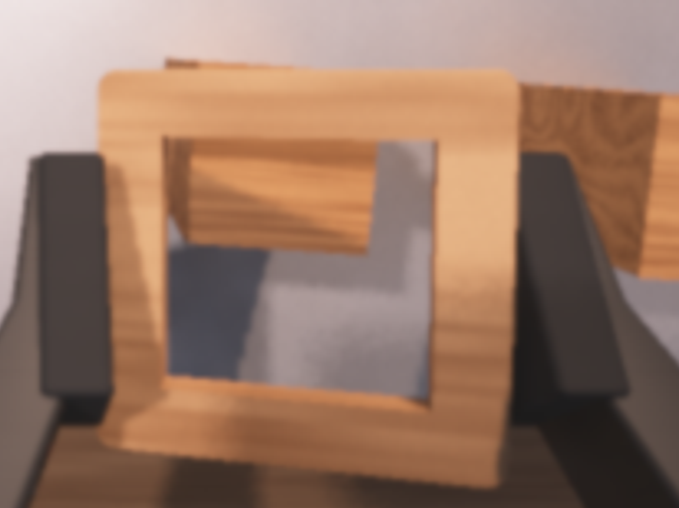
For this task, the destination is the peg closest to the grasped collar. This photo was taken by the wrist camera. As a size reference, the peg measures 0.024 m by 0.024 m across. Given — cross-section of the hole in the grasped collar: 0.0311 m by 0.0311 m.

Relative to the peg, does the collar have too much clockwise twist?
No.
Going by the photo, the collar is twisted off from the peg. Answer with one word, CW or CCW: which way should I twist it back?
CW
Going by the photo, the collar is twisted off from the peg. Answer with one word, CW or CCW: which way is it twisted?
CCW
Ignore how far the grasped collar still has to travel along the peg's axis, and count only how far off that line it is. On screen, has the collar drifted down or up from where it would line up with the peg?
Down
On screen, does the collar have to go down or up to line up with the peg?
Up
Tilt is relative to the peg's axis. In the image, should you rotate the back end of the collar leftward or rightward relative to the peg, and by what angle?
Rightward, 13°
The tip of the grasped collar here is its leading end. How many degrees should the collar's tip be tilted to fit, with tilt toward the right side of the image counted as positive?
-13°
